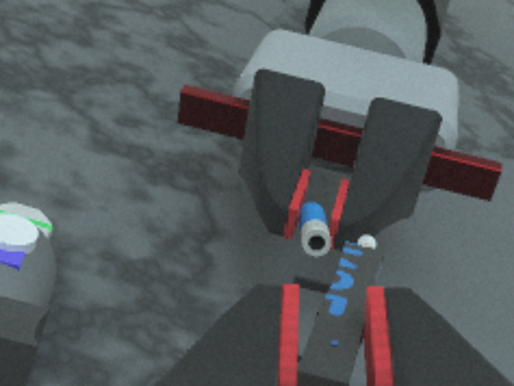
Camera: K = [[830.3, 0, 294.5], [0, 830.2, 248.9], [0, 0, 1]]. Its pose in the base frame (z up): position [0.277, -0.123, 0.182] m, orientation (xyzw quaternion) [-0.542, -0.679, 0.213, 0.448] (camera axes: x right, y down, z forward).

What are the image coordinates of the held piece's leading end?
(367, 243)

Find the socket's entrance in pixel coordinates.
(316, 243)

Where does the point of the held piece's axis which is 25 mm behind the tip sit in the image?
(350, 294)

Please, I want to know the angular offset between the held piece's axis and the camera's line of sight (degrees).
21.3°

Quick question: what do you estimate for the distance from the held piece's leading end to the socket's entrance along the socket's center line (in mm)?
53.1 mm

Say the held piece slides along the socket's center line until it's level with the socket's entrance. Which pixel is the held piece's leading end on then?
(340, 171)

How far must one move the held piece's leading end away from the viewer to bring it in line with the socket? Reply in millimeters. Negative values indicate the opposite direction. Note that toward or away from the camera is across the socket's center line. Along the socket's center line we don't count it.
17.3

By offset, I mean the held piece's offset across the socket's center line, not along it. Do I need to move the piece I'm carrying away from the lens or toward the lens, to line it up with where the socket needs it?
I need to move it away from the lens.

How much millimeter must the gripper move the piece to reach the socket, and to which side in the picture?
10.9 mm to the left

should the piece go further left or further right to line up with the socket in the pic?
further left

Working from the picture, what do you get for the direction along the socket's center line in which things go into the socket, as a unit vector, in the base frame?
[-0.98, 0.02, -0.22]

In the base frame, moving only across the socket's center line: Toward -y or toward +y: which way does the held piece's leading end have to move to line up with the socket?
+y

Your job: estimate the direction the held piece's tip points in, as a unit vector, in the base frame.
[-0.96, 0.24, -0.12]

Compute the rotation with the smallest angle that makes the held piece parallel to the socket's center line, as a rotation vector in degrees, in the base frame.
[-3, -5, 12]

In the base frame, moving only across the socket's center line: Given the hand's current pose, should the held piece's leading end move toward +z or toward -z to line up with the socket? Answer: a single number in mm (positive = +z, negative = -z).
-19.8
